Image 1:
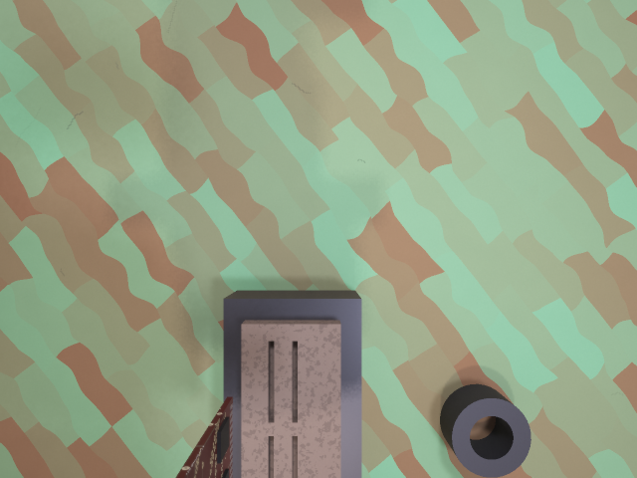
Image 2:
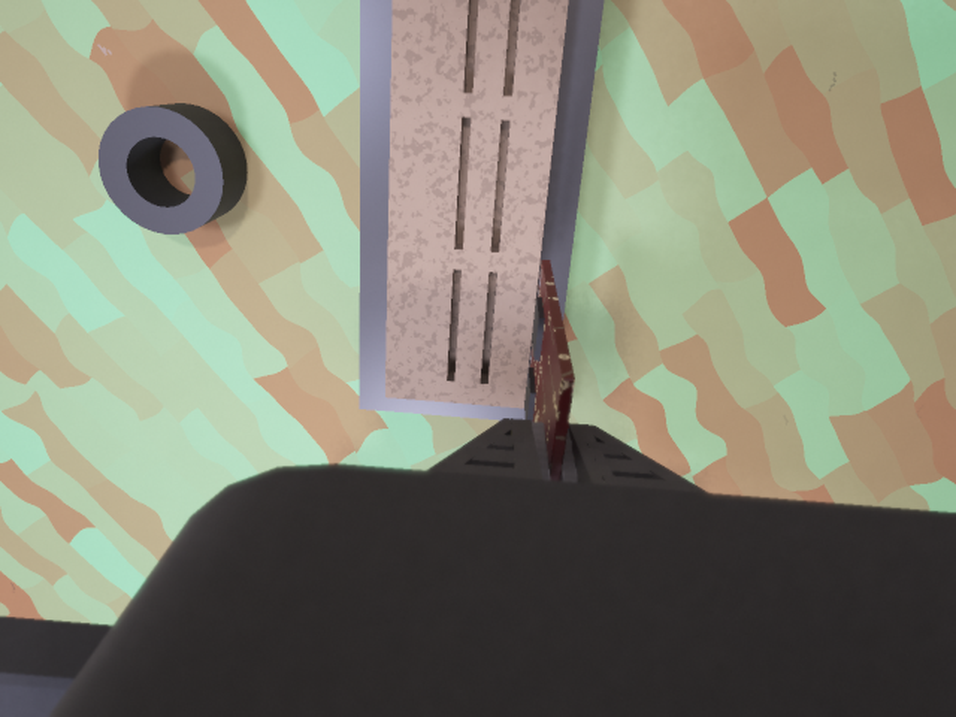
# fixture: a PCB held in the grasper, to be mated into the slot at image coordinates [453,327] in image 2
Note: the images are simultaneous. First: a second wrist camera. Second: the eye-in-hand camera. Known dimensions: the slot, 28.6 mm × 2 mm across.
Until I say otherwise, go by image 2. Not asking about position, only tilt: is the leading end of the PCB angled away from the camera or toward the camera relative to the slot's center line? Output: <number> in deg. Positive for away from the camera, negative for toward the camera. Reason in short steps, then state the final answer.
If it were straight, the PCB would be seen about 21° from end-on
It's seen about 22° from end-on
Its tail end leans 22 - 21 = 1° away from the camera, so its leading end points toward the camera
Final answer: -1
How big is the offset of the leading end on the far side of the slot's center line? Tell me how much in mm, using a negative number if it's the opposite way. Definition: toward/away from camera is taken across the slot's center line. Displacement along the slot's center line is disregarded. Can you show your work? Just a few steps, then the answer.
Image 2: leading end at (537, 328), slot at (453, 327)
Image 1: leading end at (229, 444), slot at (294, 381)
Let g be the gap along the axis, d the offset away from image 2's camera, and s the offset to the right in image 2
s ≈ 18.2 mm
In image 2 it looks -3.0 mm out along the axis: 0.36 g + 0.92 d - 0.15 s = -3.0
In image 1 it looks 20.4 mm out along the axis: 0.3 g - 0.93 d + 0.19 s = 20.4
Solving: g = 25.1 mm, d = -10.1 mm
Final answer: -10.1
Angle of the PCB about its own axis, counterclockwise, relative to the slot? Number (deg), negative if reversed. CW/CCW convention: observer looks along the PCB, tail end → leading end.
0
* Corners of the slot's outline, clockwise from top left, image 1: (292, 341), (297, 341), (297, 422), (292, 422)
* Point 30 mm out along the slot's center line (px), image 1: (289, 414)
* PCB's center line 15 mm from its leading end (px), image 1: (218, 469)
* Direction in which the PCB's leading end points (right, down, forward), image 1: [0.00, 0.03, 1.00]
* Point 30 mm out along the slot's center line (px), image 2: (443, 380)
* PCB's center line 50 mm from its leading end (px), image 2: (554, 471)
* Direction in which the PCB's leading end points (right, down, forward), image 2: [0.04, -0.42, 0.91]
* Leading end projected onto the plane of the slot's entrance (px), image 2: (532, 290)
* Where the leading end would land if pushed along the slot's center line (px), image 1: (243, 412)
